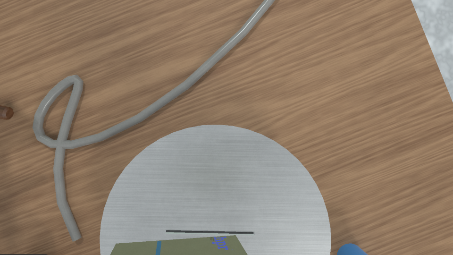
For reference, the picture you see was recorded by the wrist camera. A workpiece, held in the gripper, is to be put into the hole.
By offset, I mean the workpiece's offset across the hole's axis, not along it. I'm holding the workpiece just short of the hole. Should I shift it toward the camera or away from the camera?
I should shift it away from the camera.
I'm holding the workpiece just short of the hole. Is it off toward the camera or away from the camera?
It's off toward the camera.
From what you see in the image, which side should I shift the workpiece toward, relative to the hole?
The right
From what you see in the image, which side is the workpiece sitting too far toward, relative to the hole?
The left
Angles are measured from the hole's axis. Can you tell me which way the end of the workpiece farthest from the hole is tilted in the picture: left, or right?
Right
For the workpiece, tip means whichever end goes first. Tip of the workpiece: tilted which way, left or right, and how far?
10.8° to the left
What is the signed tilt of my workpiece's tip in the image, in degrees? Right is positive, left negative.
-10.8°
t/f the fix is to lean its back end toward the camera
false
